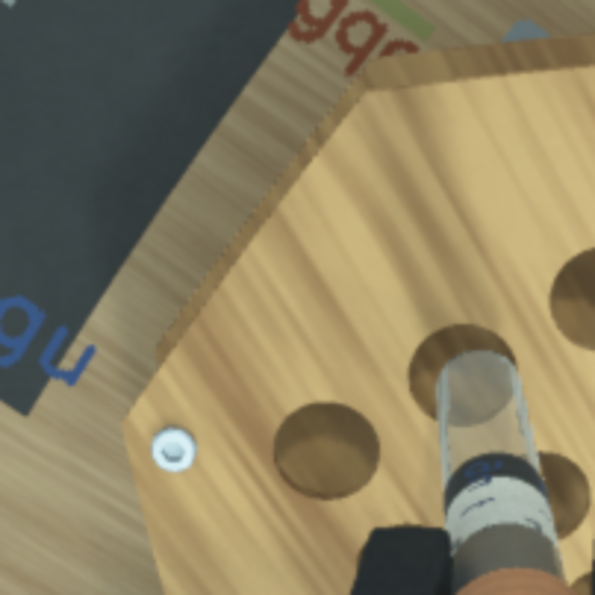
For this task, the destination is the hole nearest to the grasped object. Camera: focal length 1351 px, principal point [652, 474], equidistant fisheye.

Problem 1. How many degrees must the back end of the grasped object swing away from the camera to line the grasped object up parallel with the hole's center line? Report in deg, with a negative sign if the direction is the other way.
0.1
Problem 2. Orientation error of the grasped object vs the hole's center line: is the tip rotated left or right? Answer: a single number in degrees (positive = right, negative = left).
0.1
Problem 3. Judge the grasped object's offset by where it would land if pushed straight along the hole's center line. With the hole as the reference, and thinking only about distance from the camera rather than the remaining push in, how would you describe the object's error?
Closer to the camera than the target
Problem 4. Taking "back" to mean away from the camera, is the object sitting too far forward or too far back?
too far forward
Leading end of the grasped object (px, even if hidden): [478, 387]
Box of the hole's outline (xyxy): [408, 324, 517, 426]
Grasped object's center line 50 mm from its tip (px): [508, 589]
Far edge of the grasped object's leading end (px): [483, 422]
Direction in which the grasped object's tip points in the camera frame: [-0.17, -0.43, 0.88]
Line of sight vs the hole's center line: 21.8°
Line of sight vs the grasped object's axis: 22.3°
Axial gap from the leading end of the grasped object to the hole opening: 7 mm
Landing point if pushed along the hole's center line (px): [475, 366]
